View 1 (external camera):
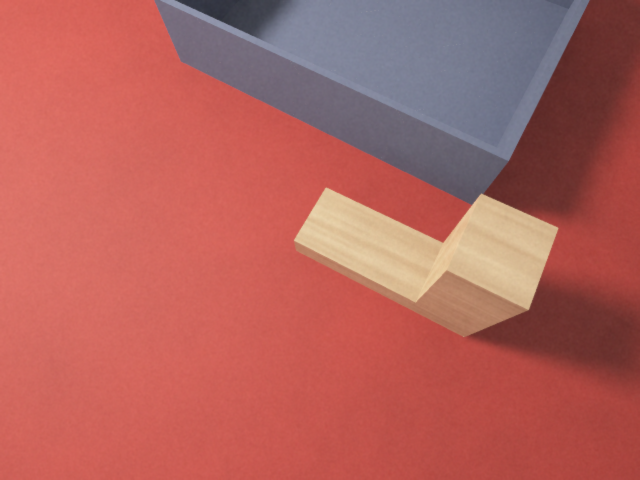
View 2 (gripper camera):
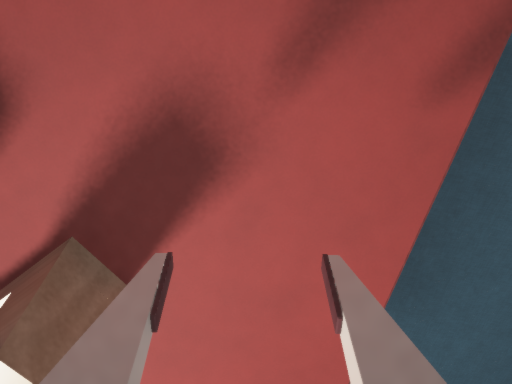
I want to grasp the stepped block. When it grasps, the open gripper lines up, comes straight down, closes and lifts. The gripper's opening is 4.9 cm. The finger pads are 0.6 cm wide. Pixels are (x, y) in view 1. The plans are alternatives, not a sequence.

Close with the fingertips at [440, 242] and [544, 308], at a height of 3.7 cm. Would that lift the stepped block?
Yes

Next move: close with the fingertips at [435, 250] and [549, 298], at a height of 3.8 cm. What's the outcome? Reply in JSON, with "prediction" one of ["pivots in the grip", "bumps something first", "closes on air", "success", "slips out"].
{"prediction": "success"}

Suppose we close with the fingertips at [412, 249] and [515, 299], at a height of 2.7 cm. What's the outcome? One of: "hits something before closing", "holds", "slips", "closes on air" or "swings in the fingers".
holds
